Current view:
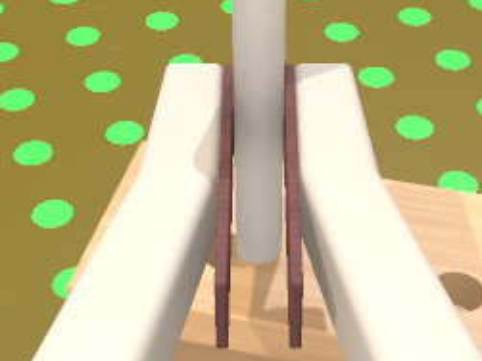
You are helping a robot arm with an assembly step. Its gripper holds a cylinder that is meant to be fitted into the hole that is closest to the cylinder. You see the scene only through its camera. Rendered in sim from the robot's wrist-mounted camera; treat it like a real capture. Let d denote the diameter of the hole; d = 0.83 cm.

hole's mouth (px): (229, 252)
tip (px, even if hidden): (258, 251)
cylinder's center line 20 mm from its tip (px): (258, 151)
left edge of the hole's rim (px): (202, 252)
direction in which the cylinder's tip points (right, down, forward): [0.00, 0.81, 0.58]
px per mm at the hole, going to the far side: 4.6
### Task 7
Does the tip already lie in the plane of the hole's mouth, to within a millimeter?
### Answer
yes
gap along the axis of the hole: 0.2 mm
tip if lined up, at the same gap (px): (229, 251)
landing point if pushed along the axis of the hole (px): (258, 251)
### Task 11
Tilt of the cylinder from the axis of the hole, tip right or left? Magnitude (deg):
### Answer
0°
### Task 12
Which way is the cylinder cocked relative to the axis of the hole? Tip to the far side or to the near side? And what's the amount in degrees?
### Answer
0°
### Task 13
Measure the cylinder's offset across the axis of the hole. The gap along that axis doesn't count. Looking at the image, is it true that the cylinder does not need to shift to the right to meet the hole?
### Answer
Yes
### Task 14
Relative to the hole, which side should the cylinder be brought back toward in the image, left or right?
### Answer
Left
